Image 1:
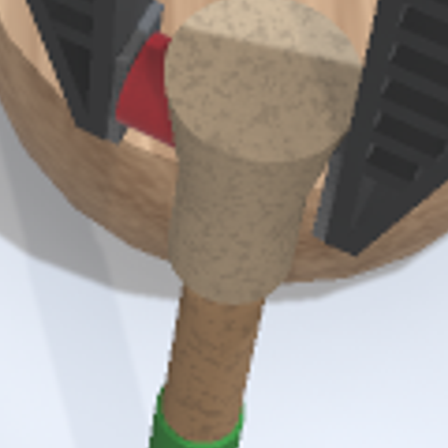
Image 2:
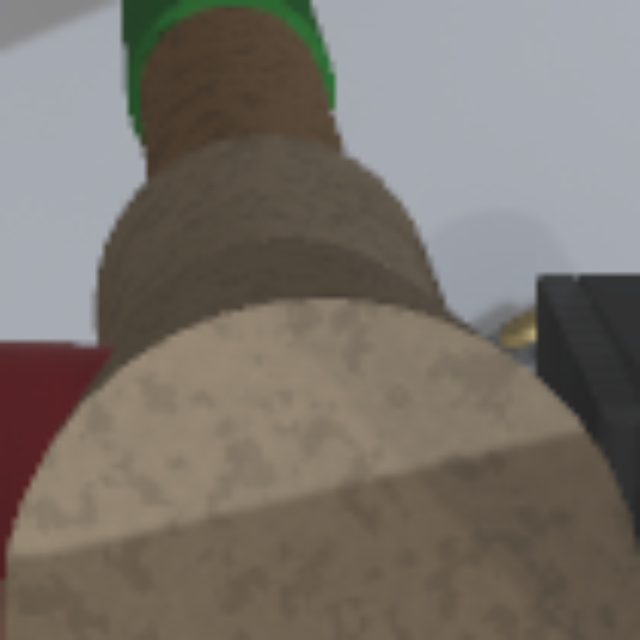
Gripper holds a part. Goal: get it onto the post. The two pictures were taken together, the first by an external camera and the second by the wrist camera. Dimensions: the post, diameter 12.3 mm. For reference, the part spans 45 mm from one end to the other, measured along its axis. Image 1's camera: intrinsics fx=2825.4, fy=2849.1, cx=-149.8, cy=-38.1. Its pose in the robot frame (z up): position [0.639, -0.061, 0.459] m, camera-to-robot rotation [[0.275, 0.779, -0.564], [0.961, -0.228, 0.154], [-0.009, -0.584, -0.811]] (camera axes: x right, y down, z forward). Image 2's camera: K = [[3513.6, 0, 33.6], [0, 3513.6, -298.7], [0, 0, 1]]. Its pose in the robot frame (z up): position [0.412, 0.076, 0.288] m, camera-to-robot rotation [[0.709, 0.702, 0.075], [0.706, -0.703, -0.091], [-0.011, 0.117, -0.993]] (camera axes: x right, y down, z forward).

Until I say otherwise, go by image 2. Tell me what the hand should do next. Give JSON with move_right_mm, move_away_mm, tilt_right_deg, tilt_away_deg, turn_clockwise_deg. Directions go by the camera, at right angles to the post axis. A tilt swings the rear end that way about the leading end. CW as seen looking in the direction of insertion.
{"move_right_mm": 0.4, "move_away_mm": 0.2, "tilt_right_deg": 0, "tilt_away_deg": 0, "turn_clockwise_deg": 0}
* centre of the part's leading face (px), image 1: [229, 249]
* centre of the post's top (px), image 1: [226, 279]
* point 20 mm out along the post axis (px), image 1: [240, 208]
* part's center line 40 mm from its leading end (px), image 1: [259, 96]
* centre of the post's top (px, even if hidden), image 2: [263, 259]
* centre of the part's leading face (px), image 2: [264, 298]
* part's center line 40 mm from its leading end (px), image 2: [314, 569]
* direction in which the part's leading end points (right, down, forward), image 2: [0.01, -0.12, 0.99]
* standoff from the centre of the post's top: 8.0 mm
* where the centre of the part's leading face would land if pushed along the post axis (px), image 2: [256, 257]
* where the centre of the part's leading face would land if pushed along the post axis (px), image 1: [224, 277]
